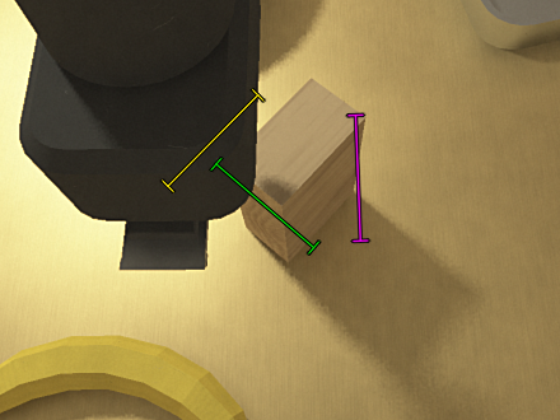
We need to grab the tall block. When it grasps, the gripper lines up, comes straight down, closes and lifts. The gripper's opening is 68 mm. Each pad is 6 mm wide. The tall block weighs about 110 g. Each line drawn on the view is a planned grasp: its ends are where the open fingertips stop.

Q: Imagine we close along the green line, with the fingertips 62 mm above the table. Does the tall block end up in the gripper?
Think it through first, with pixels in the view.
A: Open fingertips: (216, 164) and (313, 247)
Way in: clear.
The fingers overlap it by 28 mm from their tips.
Width at the pads: 34 mm
Once gripped, the pads press on it head-on.
Weight: about 110 g
Center of mass: (298, 178), 30 mm horizontally from the middle of where it's gripped
The pads can hold that.
Answer: Yes
